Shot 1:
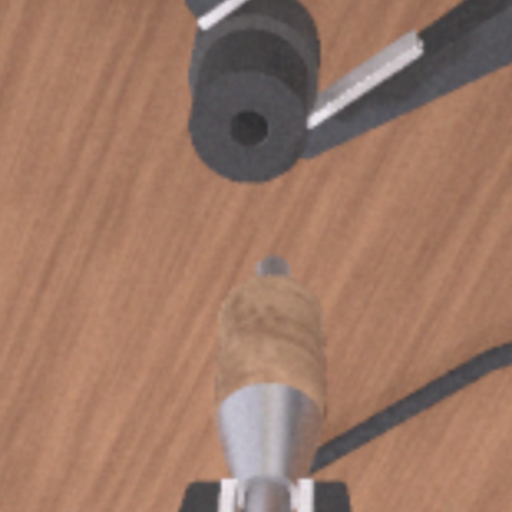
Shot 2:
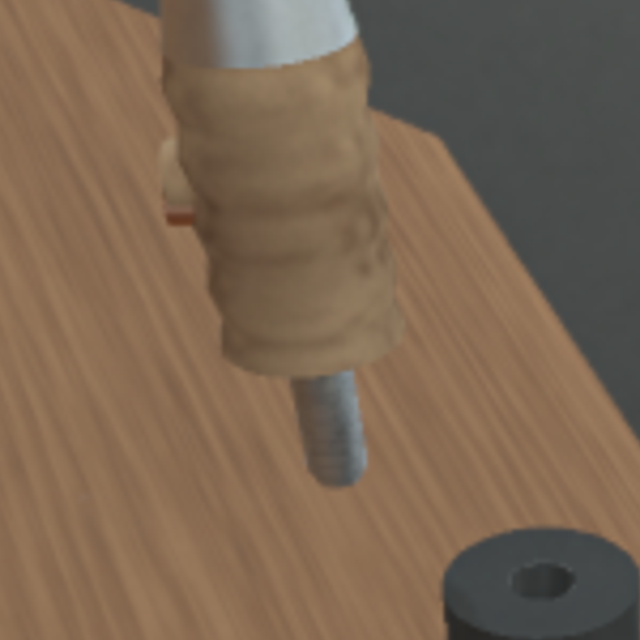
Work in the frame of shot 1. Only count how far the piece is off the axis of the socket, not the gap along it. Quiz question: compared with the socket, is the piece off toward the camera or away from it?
Away from it
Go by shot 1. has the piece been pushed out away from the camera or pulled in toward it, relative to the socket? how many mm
pushed out away from the camera, 20 mm
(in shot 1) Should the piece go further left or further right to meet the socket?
left
